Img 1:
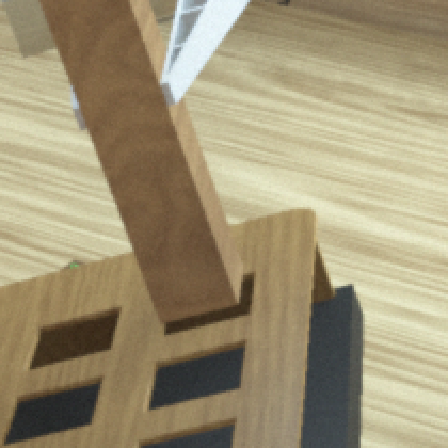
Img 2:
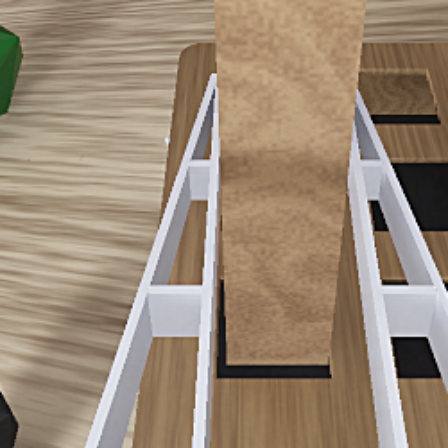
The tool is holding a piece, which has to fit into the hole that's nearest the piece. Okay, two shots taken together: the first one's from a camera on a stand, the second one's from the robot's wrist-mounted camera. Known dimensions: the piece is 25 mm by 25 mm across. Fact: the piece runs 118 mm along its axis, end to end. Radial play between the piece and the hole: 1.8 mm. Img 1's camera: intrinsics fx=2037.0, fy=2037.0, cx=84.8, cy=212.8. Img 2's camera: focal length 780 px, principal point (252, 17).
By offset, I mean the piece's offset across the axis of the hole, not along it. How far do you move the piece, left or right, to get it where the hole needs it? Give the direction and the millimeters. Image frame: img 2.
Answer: 0.9 mm left

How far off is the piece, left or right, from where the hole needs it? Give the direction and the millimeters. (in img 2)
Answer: 0.9 mm right
